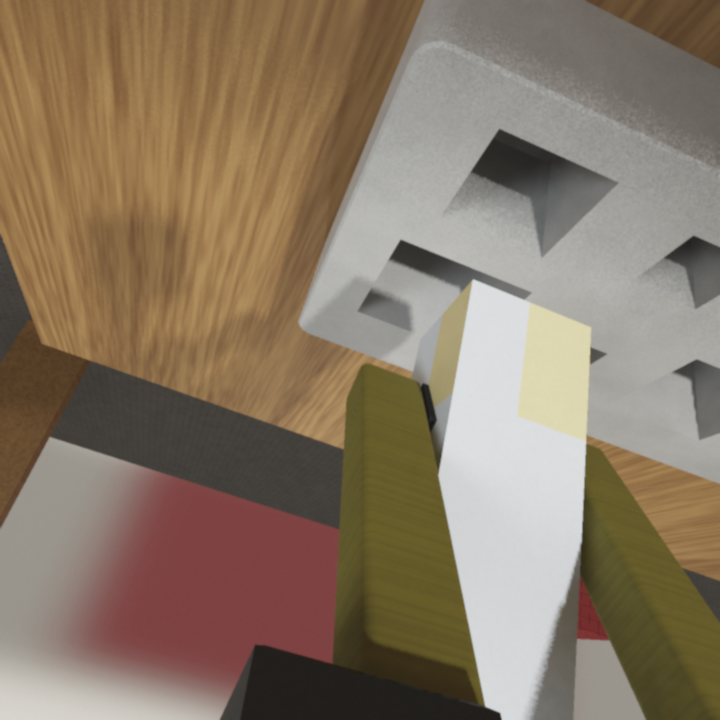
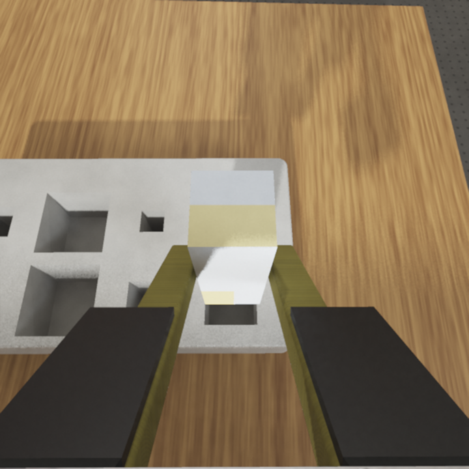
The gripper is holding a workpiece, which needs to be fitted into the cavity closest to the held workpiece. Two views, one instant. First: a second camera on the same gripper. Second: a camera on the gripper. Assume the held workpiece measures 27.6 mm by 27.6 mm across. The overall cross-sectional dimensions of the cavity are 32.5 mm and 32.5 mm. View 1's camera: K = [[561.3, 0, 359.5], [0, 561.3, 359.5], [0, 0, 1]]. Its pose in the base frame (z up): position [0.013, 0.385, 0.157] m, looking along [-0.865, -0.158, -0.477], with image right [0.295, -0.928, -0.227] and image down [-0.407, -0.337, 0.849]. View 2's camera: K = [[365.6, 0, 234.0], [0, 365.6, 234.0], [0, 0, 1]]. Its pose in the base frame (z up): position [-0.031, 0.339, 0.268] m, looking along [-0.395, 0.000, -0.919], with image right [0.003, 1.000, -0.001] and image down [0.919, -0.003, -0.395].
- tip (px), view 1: [499, 333]
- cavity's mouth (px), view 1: [522, 200]
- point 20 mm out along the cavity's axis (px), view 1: [515, 259]
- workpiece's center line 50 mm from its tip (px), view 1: [467, 557]
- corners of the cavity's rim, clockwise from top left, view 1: [499, 128], [618, 182], [541, 258], [440, 216]
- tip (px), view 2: [232, 277]
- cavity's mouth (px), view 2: [230, 298]
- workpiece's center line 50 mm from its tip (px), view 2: [232, 241]
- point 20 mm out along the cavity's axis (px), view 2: [230, 290]
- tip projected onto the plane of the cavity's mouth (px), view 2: [232, 296]
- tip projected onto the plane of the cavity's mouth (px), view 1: [516, 201]
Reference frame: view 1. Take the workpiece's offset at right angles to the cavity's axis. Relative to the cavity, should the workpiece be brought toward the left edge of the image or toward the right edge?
It should be brought toward the right edge.
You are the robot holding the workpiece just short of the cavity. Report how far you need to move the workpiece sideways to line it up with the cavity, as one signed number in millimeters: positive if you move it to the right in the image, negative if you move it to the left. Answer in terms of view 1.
+2 mm
